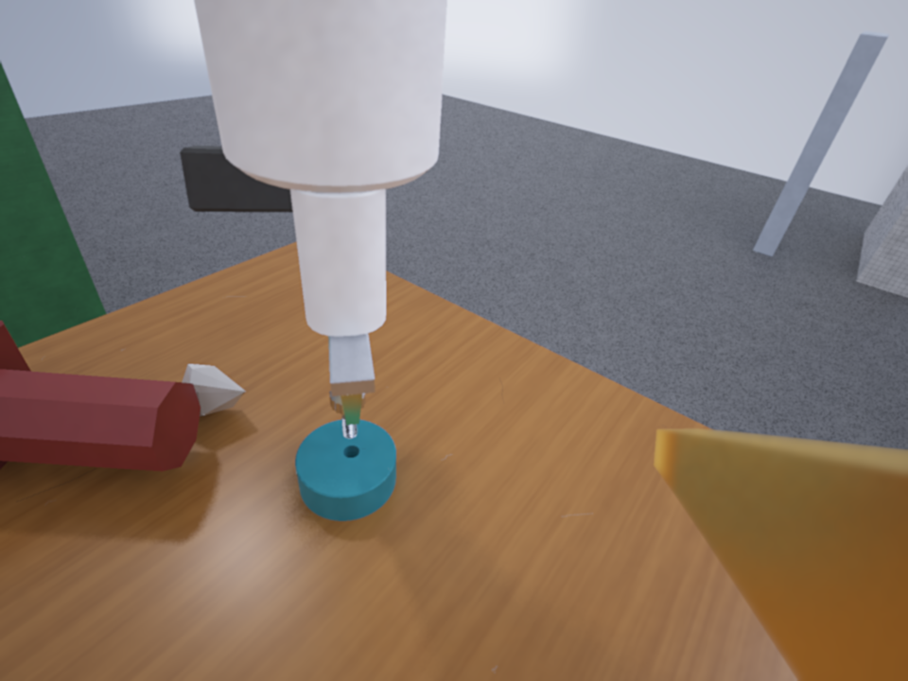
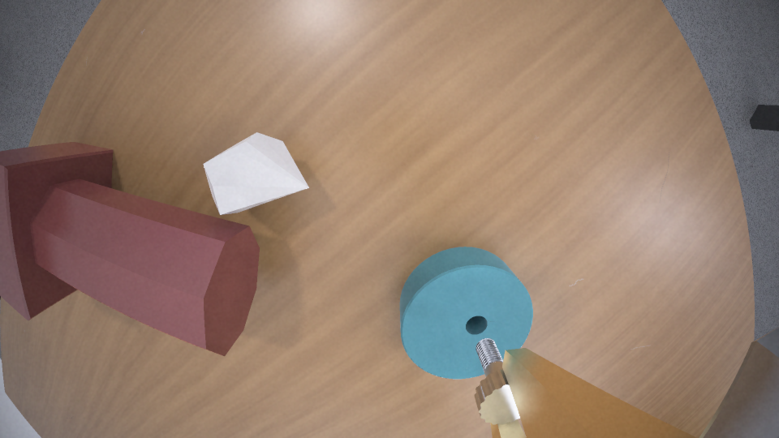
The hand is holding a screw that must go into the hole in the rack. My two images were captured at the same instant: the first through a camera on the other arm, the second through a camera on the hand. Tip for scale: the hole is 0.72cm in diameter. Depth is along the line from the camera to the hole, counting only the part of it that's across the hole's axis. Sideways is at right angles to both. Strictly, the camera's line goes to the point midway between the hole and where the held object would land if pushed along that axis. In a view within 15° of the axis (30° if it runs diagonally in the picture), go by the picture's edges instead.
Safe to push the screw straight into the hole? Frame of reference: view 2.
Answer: Yes. It's lined up and straight, so push it straight in.
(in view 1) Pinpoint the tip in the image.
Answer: (350, 433)
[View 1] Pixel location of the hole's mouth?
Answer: (351, 451)
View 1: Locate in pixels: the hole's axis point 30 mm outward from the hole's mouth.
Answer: (348, 404)
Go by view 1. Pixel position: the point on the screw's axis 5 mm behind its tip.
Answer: (349, 425)
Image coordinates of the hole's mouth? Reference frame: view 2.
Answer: (476, 325)
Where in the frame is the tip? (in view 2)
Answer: (485, 345)
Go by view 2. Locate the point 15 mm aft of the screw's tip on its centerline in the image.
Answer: (498, 379)
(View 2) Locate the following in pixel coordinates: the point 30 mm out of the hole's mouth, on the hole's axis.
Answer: (502, 388)
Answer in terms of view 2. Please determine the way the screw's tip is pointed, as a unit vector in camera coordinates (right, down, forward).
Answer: [0.01, -0.24, 0.97]
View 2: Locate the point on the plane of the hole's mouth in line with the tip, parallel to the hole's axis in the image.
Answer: (476, 324)
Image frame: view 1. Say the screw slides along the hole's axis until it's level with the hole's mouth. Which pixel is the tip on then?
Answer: (351, 451)
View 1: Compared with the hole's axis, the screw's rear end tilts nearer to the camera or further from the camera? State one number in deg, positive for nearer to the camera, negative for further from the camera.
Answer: 0
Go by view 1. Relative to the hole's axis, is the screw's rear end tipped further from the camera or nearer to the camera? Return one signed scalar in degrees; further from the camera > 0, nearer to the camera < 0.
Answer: 0
